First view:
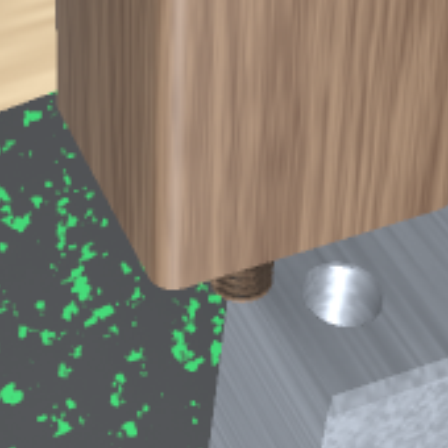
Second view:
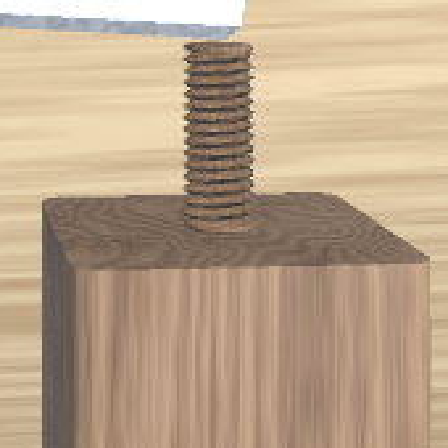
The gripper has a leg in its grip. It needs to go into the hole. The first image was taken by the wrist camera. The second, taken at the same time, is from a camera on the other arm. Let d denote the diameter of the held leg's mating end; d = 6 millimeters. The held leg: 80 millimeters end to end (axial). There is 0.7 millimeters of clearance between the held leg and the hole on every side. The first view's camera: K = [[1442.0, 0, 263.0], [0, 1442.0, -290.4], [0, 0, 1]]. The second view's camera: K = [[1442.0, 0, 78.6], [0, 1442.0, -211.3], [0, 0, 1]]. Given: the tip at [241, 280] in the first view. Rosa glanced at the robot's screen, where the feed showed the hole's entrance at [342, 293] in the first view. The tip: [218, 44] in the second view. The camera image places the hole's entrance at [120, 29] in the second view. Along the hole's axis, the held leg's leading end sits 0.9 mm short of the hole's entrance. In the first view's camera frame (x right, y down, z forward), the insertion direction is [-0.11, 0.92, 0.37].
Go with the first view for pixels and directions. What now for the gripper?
Tilt the leg's tail end 4.1 deg to the right, pivoting on its tip. Shift the leg 0.94 cm to the right and 0.15 cm further from the camera. Then push it straight in.
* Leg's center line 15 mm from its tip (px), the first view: [246, 145]
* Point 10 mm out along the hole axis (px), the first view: [356, 207]
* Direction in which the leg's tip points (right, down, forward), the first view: [-0.04, 0.93, 0.36]
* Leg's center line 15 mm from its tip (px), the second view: [218, 228]
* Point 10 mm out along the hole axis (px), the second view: [114, 157]
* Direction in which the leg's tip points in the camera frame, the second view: [0.01, -1.00, 0.09]
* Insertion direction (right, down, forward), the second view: [0.06, -0.99, 0.13]
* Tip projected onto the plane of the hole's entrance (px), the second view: [218, 33]
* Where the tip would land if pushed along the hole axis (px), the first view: [240, 287]
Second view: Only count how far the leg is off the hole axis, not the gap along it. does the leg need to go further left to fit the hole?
yes
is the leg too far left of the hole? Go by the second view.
no
